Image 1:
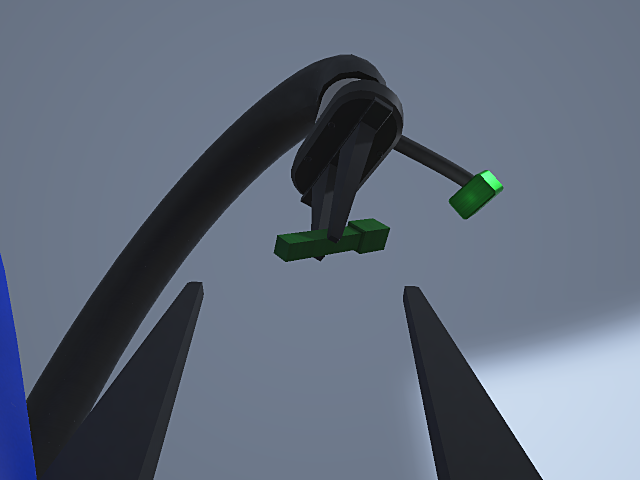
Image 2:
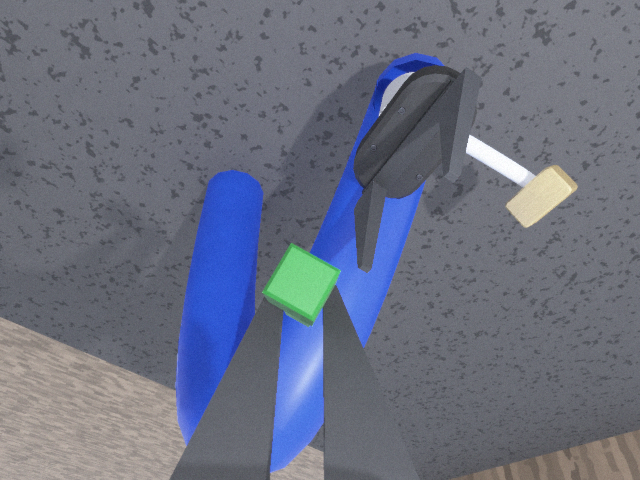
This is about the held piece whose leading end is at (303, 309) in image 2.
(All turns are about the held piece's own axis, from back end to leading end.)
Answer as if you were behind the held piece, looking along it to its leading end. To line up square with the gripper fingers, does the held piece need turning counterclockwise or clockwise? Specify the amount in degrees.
28.1 degrees counterclockwise
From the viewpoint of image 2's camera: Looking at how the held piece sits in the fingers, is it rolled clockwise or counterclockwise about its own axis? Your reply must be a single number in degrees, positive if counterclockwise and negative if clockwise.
-28.1
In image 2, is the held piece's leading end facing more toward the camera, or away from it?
Away
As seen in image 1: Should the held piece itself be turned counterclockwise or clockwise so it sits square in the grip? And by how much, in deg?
28.1 degrees clockwise
